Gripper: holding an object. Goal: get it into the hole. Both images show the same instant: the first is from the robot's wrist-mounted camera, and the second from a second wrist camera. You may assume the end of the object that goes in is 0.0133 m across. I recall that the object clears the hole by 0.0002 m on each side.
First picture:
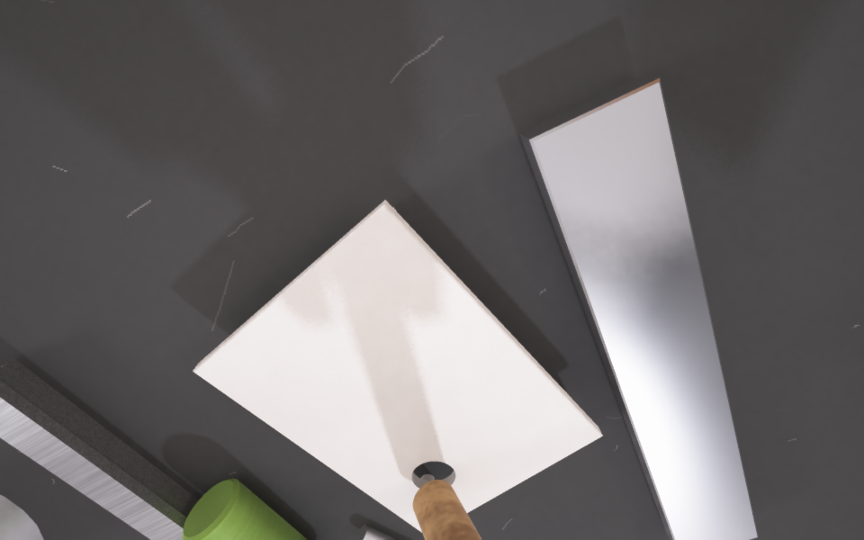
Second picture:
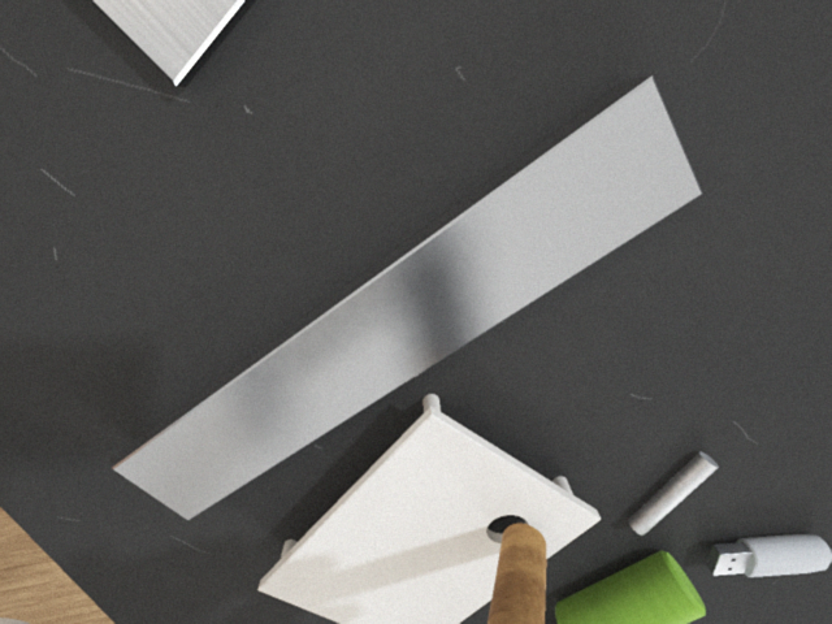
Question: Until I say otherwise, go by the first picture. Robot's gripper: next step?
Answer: Tilt the object's tail end 17° to the left and 17° further from the camera, pivoting on its tip. Shift the object 0.39 cm nearer to the camera. Then slide it straight in.
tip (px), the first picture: [433, 500]
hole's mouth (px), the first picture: [433, 476]
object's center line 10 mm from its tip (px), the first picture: [445, 523]
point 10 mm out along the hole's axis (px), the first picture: [434, 507]
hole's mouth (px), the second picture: [507, 529]
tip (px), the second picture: [524, 542]
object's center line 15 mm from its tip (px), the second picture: [520, 581]
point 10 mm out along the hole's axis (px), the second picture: [515, 560]
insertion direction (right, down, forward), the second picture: [-0.03, -0.43, 0.90]
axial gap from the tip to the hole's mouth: 0.51 cm
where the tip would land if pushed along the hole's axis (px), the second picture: [519, 528]
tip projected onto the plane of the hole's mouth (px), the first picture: [433, 485]
